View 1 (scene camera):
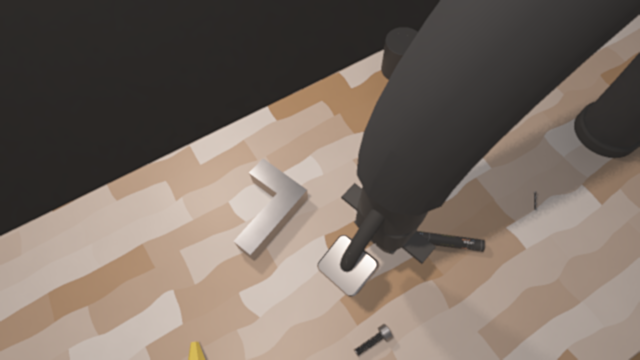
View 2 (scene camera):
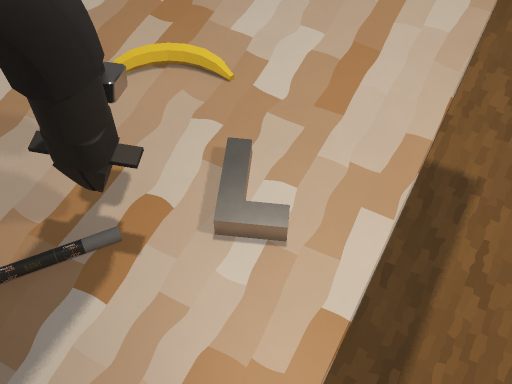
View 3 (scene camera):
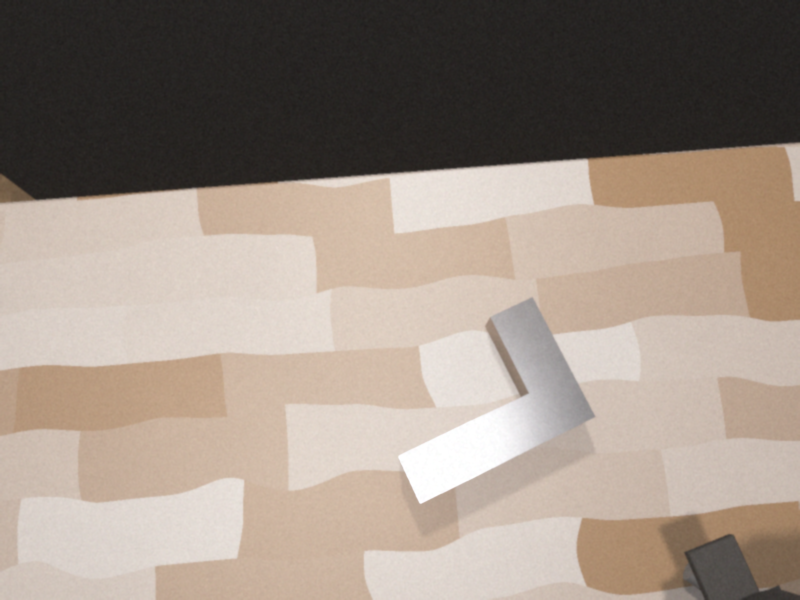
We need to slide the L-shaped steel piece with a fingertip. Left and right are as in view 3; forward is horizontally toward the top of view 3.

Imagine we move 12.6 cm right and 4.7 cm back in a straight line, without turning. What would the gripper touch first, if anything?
Nothing
